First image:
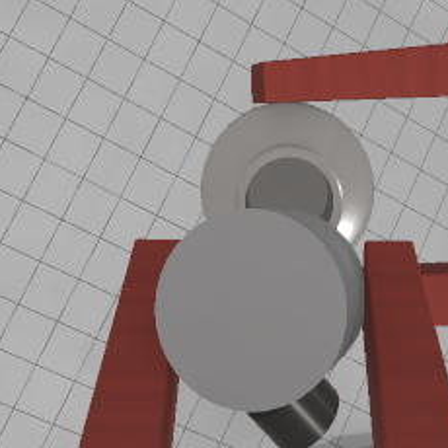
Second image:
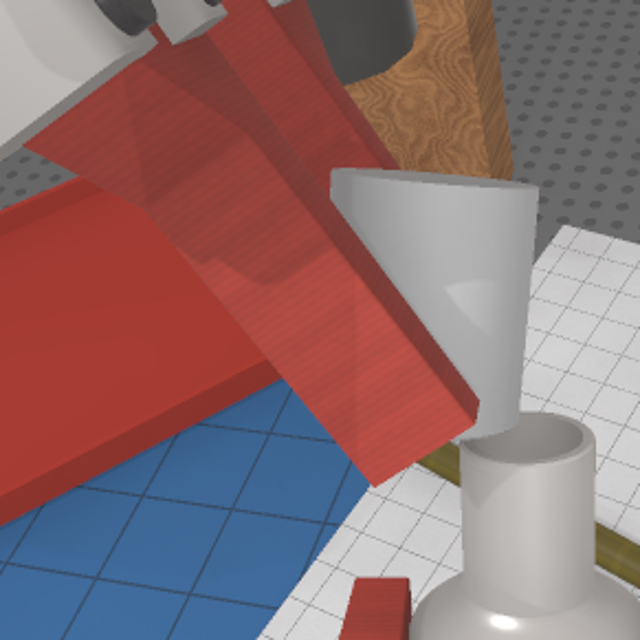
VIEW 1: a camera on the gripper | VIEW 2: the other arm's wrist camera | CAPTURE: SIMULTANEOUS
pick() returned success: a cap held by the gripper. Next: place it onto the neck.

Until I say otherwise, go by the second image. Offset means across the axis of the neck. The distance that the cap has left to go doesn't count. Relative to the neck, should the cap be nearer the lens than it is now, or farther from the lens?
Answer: Nearer
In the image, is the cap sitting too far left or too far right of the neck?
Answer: Left
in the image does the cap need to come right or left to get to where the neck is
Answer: right
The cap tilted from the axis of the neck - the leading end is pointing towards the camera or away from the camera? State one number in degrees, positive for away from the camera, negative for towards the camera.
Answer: -9
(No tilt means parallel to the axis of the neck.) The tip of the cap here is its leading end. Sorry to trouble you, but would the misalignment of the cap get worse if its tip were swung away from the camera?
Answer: No
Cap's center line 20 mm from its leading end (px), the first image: [252, 307]
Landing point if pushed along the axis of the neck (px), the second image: [418, 434]
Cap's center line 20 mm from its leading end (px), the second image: [434, 195]
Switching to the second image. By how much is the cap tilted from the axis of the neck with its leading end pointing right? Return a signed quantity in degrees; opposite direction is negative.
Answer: -6
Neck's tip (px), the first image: [289, 201]
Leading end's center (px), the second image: [417, 415]
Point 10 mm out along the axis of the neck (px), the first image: [290, 209]
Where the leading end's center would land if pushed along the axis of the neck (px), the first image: [285, 290]
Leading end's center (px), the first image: [285, 293]
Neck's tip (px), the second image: [527, 436]
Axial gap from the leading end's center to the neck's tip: 1.9 mm
